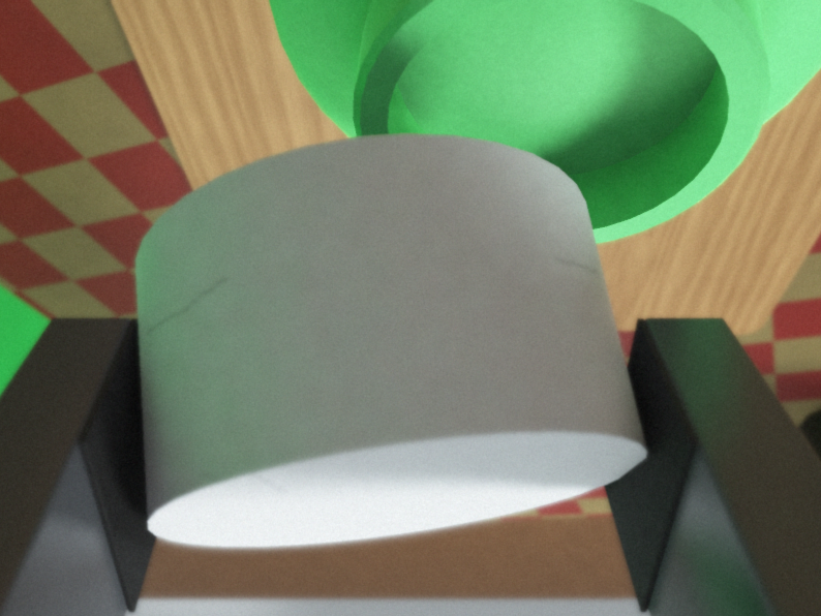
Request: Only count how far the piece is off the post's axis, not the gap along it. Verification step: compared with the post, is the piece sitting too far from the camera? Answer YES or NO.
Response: YES
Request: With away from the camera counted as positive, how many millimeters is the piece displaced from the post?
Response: 6.2 mm
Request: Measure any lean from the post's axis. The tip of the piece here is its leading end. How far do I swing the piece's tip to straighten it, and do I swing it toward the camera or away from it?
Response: 9°, away from the camera
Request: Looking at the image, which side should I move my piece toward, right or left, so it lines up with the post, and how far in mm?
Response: Right, 20.4 mm
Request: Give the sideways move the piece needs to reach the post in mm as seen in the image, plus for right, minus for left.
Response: +20.4 mm
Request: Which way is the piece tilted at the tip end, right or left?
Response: Left
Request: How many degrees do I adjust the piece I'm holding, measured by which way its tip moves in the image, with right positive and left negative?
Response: 13°
